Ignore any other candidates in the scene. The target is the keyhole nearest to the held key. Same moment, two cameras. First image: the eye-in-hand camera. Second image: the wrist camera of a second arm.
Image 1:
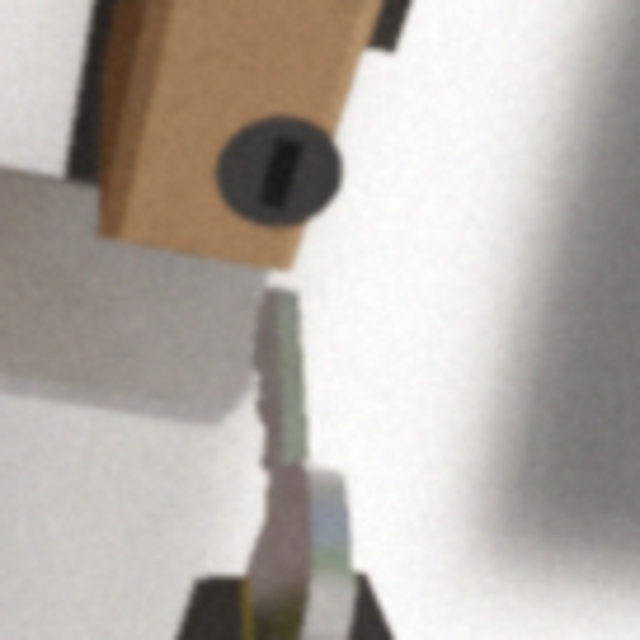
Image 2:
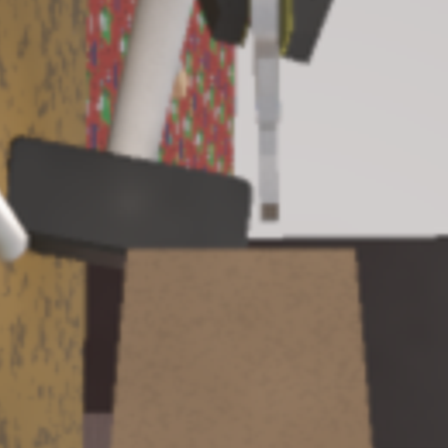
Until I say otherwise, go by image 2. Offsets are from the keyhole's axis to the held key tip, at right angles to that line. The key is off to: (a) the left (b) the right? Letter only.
a

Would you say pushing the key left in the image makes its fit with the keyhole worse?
Yes

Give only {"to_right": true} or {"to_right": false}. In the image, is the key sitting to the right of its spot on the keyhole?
{"to_right": false}

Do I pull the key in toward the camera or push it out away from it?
Pull it in toward the camera, 3 mm.

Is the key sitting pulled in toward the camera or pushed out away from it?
Pushed out away from the camera, 3 mm.

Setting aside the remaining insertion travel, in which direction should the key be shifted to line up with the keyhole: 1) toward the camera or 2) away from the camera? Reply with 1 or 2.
1
